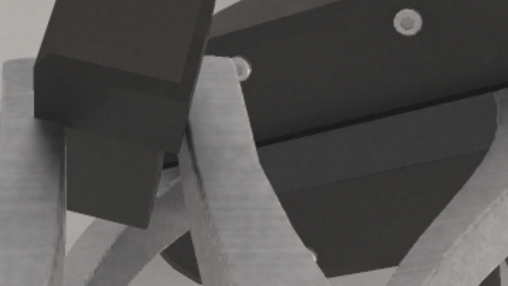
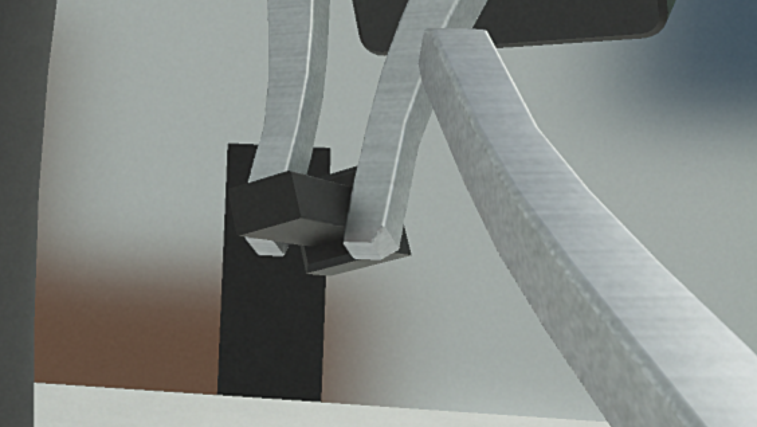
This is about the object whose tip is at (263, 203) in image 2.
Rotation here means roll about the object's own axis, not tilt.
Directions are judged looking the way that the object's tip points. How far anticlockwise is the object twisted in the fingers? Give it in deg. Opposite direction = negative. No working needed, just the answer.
-16
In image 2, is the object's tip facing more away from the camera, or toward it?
Toward
